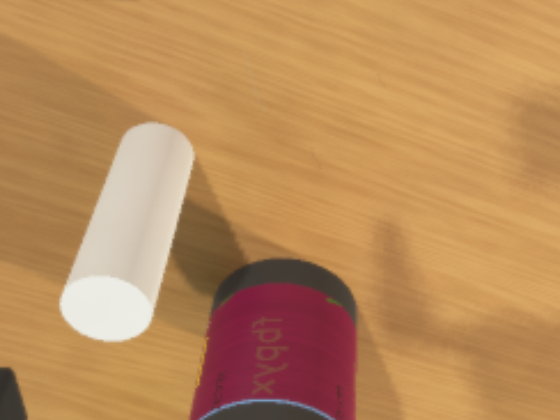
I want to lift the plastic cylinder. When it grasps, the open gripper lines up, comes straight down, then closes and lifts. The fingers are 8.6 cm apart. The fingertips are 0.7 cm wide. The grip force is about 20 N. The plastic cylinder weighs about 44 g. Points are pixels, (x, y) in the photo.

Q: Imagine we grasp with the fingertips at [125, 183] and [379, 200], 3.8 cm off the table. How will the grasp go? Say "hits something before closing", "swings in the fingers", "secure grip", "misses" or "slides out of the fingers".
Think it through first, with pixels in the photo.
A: Way in: a finger hits the plastic cylinder at [75, 283].
Answer: hits something before closing
